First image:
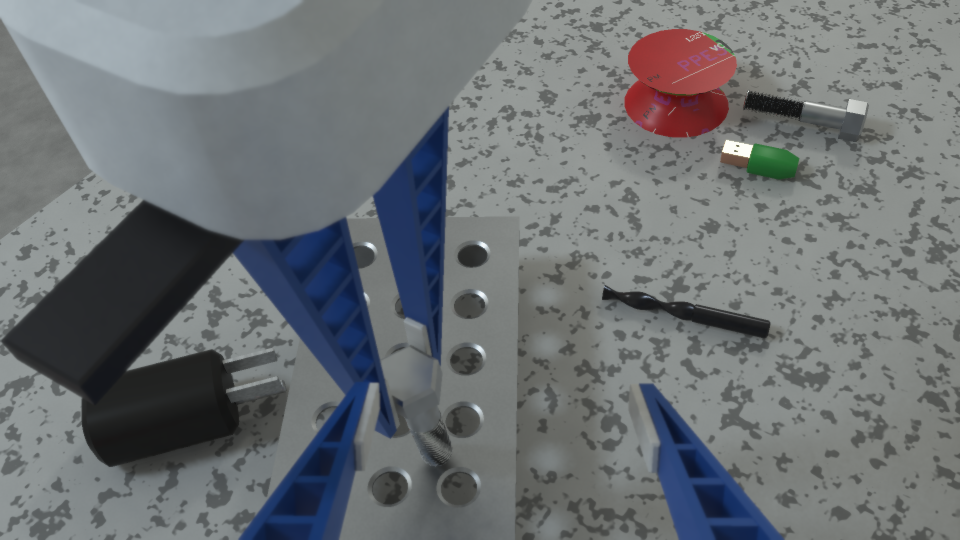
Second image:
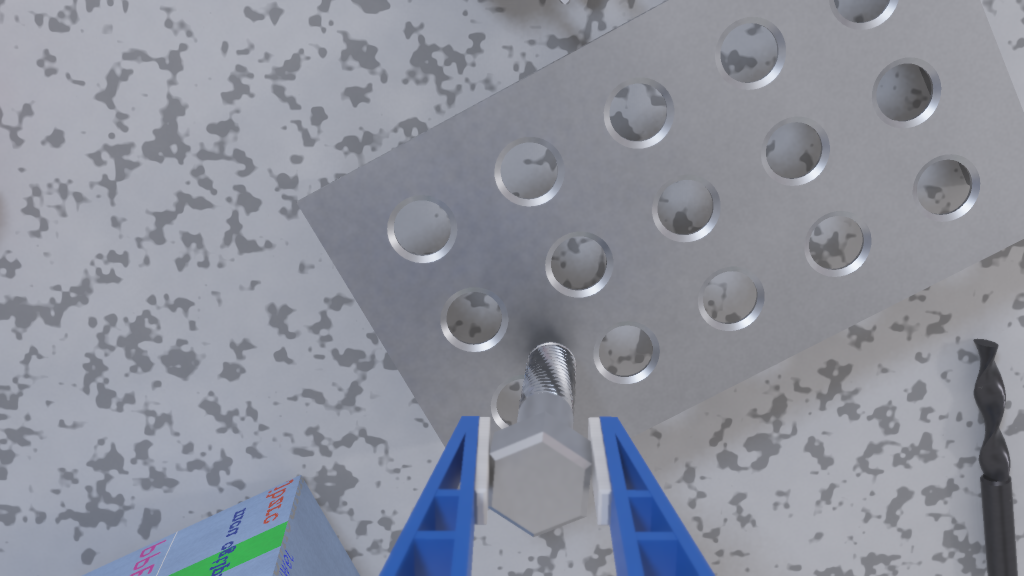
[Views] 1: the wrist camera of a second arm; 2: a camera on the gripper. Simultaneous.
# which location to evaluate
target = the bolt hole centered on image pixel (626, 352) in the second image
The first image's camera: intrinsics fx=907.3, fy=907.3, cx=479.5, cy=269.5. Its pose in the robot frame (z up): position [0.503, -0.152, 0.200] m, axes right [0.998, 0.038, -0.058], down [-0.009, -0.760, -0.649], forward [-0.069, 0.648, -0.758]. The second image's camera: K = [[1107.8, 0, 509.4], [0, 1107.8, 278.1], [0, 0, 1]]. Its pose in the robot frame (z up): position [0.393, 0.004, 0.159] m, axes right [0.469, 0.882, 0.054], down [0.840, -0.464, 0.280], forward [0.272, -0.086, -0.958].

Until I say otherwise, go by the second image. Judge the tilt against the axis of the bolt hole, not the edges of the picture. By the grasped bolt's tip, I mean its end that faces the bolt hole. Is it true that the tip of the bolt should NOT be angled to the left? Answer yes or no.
no

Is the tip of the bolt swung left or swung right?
It's swung right.
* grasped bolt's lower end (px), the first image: (436, 451)
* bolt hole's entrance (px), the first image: (462, 419)
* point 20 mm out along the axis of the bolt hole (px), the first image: (457, 384)
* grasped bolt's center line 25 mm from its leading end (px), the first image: (423, 417)
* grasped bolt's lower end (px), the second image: (551, 364)
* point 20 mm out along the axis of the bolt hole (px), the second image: (643, 390)
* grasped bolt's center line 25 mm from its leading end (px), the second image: (545, 416)
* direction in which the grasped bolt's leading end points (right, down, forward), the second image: [0.08, -0.29, 0.95]
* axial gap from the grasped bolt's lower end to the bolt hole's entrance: 4 mm
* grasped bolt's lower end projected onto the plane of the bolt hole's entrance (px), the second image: (549, 356)
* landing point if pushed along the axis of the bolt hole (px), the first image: (438, 458)

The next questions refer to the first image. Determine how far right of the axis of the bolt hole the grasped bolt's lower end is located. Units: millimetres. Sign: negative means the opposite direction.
-9

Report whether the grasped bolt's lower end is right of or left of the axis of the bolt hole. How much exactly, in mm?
9 mm left
